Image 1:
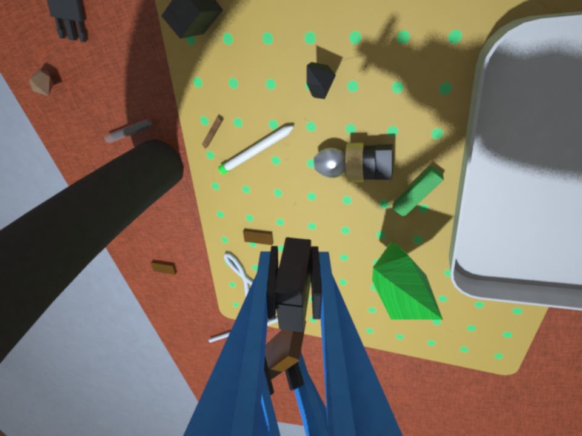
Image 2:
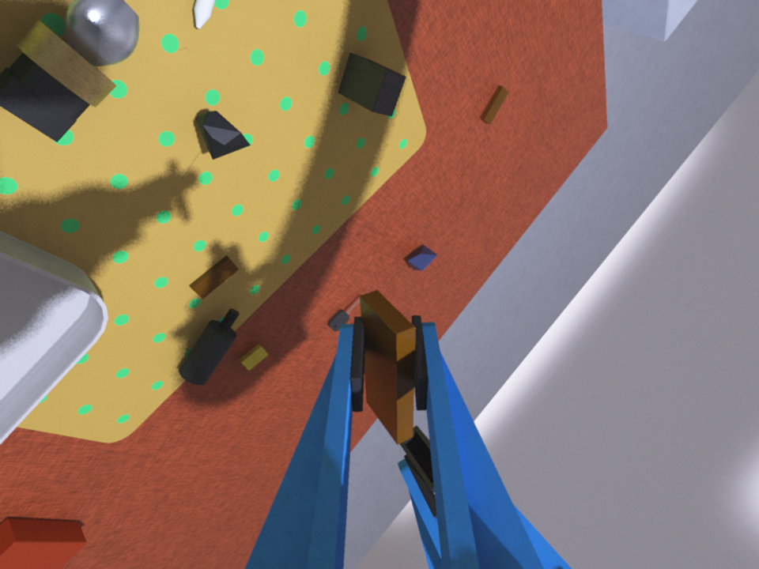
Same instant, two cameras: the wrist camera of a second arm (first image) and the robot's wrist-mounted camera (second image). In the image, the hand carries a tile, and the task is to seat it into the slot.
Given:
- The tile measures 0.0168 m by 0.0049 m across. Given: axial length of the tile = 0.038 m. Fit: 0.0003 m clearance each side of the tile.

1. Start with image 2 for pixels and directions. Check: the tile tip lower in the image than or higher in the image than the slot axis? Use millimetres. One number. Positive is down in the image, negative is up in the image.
-0.1

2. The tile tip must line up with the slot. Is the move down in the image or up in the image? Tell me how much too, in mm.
0.1 mm down

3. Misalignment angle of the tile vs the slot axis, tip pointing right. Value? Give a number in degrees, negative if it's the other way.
-21.7

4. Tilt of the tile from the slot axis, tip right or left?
left

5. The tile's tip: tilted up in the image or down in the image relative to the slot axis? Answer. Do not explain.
down

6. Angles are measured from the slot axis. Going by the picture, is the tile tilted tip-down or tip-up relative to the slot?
tip-down

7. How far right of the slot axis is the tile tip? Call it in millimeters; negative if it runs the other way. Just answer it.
-0.1

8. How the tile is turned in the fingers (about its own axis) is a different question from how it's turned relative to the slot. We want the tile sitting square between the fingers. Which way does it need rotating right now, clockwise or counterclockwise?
It needs rotating clockwise, by 30.1°.
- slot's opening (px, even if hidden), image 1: (295, 303)
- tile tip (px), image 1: (297, 337)
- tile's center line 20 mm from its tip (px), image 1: (279, 352)
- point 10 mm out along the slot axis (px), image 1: (296, 317)
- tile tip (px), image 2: (388, 419)
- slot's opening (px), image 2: (423, 455)
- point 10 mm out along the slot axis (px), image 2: (412, 444)
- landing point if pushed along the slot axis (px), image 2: (423, 455)
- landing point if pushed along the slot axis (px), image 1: (295, 302)
